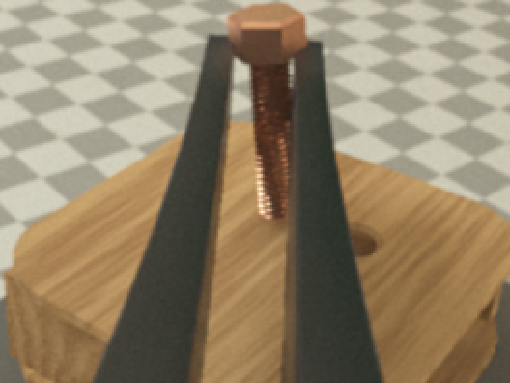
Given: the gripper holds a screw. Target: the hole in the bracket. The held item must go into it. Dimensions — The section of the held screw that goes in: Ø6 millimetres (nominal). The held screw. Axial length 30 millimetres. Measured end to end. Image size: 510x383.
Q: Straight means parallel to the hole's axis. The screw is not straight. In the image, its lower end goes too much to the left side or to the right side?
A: right

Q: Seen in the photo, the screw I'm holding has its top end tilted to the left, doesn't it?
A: Yes

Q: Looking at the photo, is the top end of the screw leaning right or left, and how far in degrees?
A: Left, 8°

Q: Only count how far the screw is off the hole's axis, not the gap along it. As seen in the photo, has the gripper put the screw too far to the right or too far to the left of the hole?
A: It has put it too far to the left.

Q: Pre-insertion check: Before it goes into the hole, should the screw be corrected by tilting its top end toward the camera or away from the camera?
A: Its top end should be tilted 5° toward the camera.

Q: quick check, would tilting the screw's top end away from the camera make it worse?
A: yes

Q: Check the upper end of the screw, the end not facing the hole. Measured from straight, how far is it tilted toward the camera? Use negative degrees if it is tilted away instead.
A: -5°

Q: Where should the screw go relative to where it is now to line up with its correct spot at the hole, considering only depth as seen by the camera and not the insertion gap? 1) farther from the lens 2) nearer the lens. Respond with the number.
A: 2

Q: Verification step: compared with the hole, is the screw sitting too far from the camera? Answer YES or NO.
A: YES

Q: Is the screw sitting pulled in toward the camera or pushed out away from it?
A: Pushed out away from the camera, 2.6 mm.
